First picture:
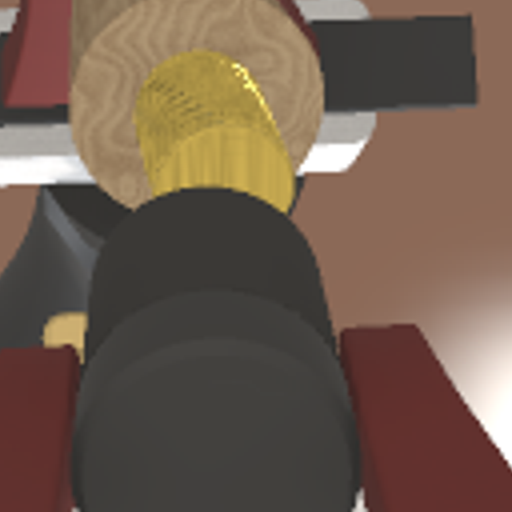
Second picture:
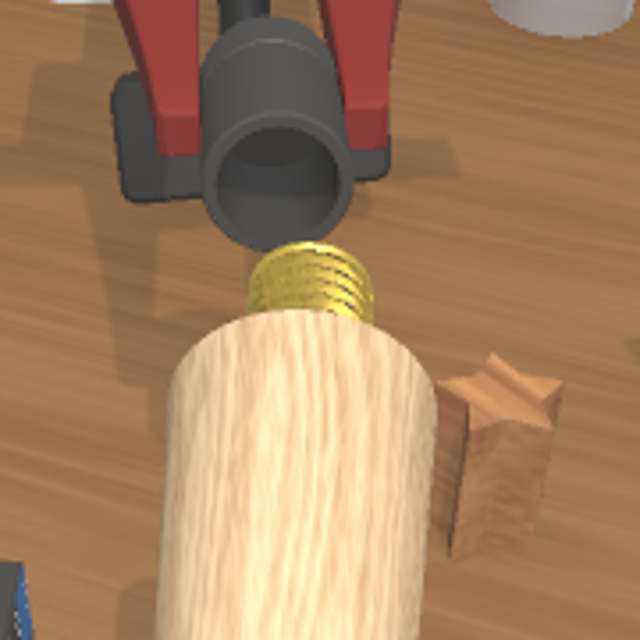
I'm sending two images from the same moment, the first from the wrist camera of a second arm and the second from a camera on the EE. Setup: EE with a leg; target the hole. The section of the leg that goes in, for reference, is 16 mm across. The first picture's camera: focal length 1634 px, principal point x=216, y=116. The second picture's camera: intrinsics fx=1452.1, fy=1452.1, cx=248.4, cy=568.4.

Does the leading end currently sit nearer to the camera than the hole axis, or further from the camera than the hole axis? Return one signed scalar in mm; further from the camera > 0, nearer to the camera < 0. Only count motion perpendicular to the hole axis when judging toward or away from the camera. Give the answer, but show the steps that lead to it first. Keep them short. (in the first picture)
Leading end at x=225, y=191, hole at x=205, y=293
Gap along the axis ≈ 26.9 mm
Pushed straight in, it lands at x=235, y=288
Its miss has a component of 3.0 px nearer to the camera
Scale that way ≈ 10.02 px/mm
Offset = 3.0 / 10.02 = 0.3 mm
So: -0.3

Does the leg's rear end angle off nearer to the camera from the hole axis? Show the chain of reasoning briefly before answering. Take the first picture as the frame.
Leading end at x=225, y=191
50 mm back along its center line: x=171, y=27
If it were straight, that would be at x=212, y=70
The difference has a component of 47.5 px nearer to the camera
At about 7.1 px/mm, that's 47.5 / 7.1 = 6.7 mm
Its rear end leans asin(6.7 / 50) = 8° that way, so its leading end points further from the camera
So: Yes

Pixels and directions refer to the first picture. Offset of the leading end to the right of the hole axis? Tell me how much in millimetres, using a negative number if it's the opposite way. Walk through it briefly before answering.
Leading end at x=225, y=191, hole at x=205, y=293
Gap along the axis ≈ 26.9 mm
Pushed straight in, it lands at x=235, y=288
Its miss has a component of 30.2 px to the right
Scale that way ≈ 10.82 px/mm
Offset = 30.2 / 10.82 = 2.8 mm
So: 2.8

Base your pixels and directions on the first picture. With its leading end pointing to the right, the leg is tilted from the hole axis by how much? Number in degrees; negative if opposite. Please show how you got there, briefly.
Leading end at x=225, y=191
50 mm back along its center line: x=171, y=27
If it were straight, that would be at x=212, y=70
The difference has a component of 38.0 px to the left
At about 7.32 px/mm, that's 38.0 / 7.32 = 5.2 mm
Its rear end leans asin(5.2 / 50) = 6° that way, so its leading end points to the right
So: 6

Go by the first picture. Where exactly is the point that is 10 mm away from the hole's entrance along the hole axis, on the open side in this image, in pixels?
x=203, y=253

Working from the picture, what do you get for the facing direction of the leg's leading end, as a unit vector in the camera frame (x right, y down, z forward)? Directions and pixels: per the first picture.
[0.14, 0.40, -0.90]

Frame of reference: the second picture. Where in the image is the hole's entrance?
x=278, y=185

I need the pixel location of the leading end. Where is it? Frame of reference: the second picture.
x=310, y=289

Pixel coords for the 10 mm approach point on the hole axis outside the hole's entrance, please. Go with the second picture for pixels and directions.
x=281, y=221

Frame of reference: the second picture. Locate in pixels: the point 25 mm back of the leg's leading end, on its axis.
x=300, y=429

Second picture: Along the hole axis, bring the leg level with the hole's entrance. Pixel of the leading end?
x=298, y=187
